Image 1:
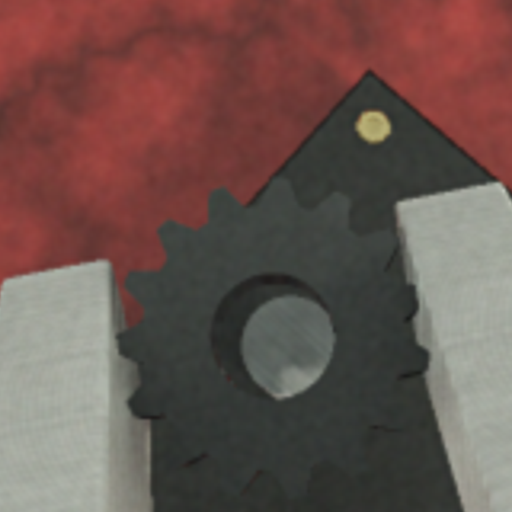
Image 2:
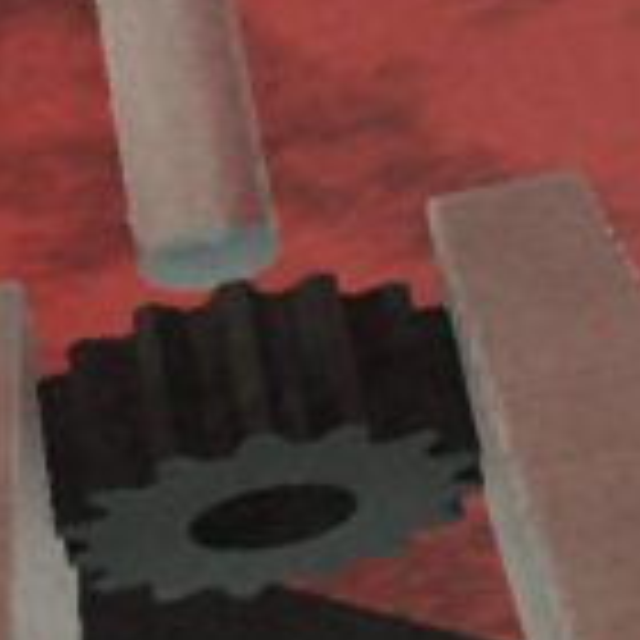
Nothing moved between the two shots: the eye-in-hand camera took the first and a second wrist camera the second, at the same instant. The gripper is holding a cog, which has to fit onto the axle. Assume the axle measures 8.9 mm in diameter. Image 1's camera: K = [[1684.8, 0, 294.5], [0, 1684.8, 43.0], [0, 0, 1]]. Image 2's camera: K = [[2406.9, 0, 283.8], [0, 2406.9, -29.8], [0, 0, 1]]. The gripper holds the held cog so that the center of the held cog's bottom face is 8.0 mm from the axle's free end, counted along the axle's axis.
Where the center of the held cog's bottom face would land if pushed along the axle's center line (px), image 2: (226, 254)
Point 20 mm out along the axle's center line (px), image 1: (283, 329)
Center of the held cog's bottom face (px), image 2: (247, 372)
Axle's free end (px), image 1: (290, 345)
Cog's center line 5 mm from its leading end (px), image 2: (261, 450)
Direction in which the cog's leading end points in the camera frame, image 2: [-0.17, -0.82, 0.54]
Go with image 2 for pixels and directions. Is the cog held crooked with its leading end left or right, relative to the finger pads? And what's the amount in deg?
0°
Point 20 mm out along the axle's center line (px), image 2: (264, 568)
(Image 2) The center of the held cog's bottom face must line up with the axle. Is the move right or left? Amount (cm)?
Left, 0.10 cm
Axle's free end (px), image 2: (209, 257)
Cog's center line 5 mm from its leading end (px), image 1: (274, 338)
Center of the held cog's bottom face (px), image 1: (276, 342)
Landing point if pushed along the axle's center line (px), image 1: (279, 348)
